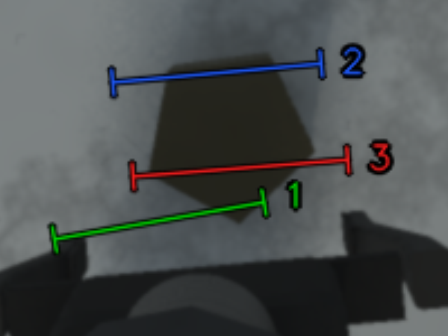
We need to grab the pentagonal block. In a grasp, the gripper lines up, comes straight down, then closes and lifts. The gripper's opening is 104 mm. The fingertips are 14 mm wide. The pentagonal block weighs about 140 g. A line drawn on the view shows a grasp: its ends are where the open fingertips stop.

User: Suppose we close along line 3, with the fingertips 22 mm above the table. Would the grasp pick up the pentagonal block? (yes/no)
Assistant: yes
